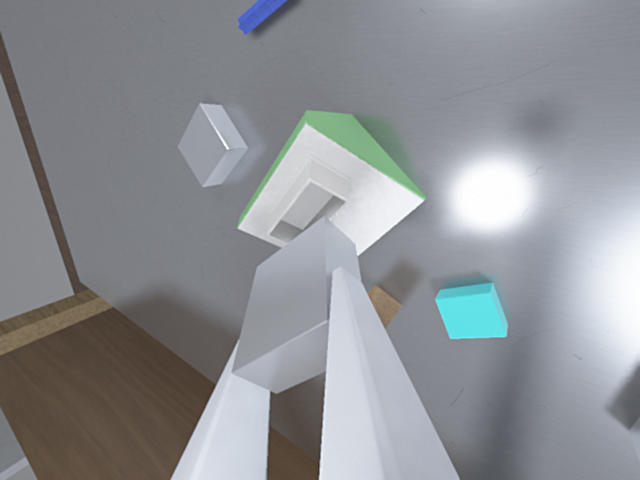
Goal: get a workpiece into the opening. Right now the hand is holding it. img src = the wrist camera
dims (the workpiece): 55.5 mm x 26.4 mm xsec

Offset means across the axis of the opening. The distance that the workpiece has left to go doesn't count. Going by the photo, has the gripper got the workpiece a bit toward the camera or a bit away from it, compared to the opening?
A bit toward the camera, 2.9 mm.
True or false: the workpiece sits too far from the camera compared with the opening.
False
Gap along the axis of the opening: 0.0344 m
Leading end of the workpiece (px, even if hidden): [304, 255]
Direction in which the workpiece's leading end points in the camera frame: [0.00, -0.62, 0.78]
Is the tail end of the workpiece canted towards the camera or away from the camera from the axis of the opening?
Towards
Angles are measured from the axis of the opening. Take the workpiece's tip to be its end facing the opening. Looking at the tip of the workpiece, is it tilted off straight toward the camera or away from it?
Away
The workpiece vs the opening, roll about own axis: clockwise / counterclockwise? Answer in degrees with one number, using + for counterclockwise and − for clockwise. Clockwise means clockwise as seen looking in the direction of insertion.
-14
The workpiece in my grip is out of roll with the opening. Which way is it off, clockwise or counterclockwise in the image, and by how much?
Clockwise, by 14°.
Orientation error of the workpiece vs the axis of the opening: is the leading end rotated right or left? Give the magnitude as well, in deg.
Left, 1°
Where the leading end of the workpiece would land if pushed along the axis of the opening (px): [307, 216]
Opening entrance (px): [305, 219]
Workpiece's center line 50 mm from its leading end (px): [300, 327]
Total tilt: 8°
